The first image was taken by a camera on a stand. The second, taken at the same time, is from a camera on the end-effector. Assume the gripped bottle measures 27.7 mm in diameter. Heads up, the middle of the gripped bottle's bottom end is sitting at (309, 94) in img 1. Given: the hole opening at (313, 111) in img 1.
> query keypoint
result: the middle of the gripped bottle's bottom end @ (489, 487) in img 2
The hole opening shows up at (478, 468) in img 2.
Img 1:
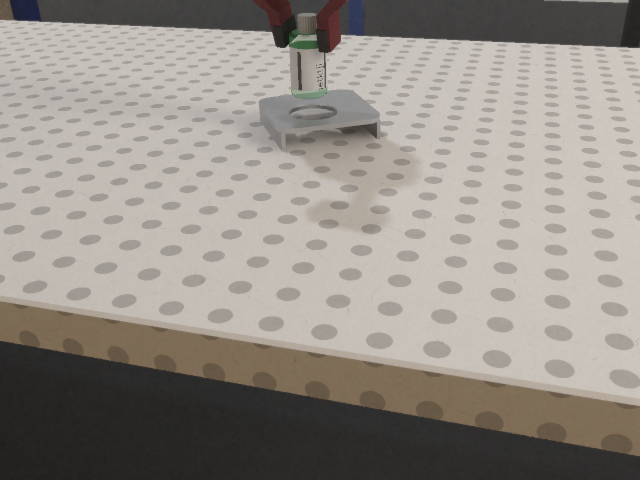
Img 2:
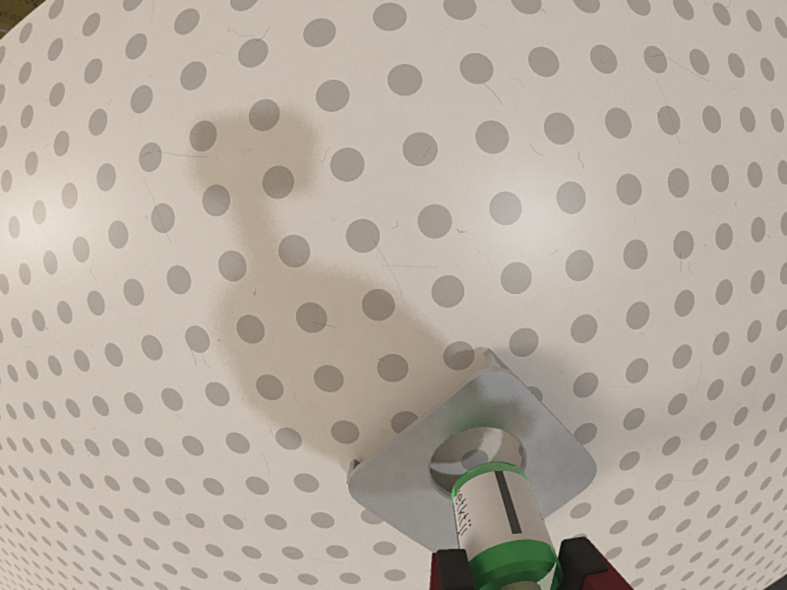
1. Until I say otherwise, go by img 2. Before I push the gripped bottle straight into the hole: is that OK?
Yes. It's lined up and straight, so push it straight in.
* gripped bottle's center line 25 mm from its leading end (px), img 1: (308, 62)
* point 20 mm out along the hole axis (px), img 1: (312, 86)
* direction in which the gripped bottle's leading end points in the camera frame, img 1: [0.02, 0.88, 0.48]
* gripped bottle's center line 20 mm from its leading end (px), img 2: (499, 527)
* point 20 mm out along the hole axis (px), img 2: (486, 502)
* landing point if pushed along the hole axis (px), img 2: (483, 465)
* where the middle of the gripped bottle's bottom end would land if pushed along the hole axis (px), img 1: (309, 111)
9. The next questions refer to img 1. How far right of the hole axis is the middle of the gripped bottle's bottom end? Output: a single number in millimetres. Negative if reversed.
-2
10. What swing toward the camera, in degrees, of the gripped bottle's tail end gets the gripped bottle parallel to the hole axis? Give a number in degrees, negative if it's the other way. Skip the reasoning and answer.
0.2
